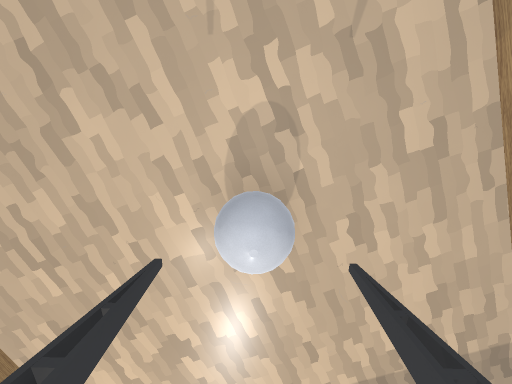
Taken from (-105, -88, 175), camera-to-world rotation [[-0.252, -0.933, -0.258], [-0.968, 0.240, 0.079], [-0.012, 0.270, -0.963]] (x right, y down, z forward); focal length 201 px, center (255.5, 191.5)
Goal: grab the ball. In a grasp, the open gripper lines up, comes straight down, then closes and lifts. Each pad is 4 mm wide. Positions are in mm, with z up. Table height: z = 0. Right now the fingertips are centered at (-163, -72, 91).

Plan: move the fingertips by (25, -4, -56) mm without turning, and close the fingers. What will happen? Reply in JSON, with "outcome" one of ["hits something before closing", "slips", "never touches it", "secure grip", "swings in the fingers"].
{"outcome": "never touches it"}
